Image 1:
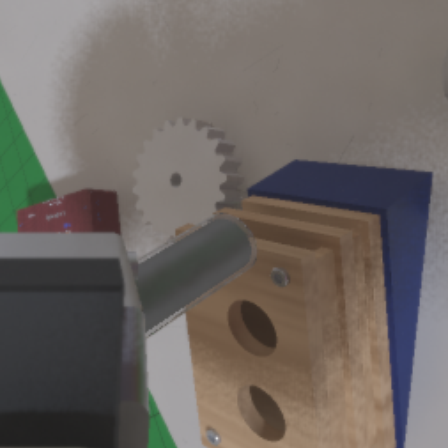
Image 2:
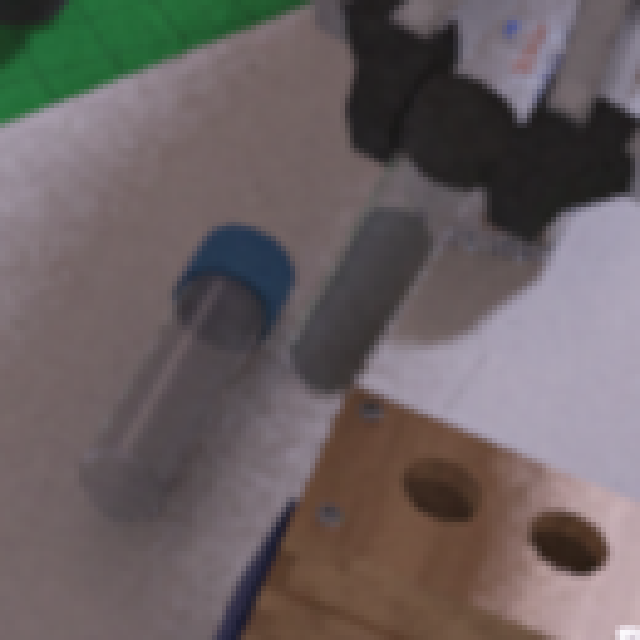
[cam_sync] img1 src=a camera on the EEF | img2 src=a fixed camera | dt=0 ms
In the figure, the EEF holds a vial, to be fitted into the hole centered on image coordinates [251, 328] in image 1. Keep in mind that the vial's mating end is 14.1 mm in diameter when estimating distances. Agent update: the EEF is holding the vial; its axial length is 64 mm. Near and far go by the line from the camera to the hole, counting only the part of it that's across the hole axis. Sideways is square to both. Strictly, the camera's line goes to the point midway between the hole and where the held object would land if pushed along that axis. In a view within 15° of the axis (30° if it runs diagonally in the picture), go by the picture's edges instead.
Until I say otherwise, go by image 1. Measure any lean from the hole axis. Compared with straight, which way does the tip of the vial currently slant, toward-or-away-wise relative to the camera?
Toward the camera
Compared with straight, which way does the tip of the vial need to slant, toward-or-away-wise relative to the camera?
Away from the camera
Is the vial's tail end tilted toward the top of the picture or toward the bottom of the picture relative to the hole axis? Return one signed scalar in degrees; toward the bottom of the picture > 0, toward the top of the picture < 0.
+4
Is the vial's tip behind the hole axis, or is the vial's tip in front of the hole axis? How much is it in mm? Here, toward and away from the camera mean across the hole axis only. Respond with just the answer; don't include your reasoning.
20.2 mm in front
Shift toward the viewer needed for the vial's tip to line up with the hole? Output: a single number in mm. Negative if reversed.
-20.2
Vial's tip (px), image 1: (233, 239)
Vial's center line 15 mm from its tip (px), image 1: (188, 268)
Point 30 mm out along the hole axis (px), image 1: (166, 380)
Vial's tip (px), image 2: (318, 370)
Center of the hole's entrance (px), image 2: (442, 489)
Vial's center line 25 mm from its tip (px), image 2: (374, 276)
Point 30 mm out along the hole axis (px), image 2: (498, 370)
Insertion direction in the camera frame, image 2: [-0.29, 0.66, 0.69]
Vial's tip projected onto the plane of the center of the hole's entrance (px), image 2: (304, 407)
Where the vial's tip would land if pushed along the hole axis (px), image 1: (259, 227)
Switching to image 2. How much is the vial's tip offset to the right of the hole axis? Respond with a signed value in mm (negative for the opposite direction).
-27.4
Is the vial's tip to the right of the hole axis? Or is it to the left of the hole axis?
Left
